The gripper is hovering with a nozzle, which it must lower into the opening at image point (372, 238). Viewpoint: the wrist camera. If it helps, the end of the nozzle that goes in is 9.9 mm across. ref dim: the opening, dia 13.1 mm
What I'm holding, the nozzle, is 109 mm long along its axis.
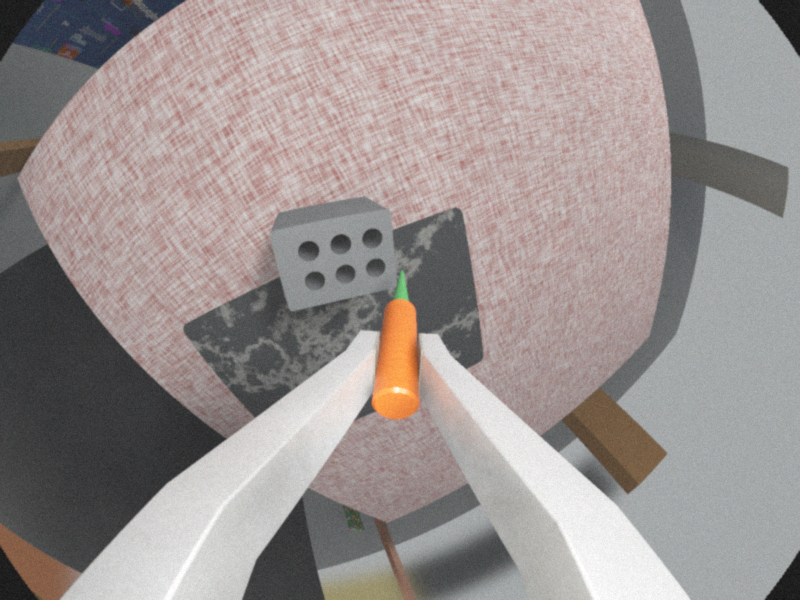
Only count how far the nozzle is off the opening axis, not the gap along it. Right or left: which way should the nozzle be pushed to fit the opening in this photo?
It should be pushed to the left.
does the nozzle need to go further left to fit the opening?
yes
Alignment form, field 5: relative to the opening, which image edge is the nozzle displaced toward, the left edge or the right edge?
Right edge
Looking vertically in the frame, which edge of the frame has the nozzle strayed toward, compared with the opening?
The bottom edge
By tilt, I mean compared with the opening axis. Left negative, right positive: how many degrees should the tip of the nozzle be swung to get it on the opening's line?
-20°
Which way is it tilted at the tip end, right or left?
right
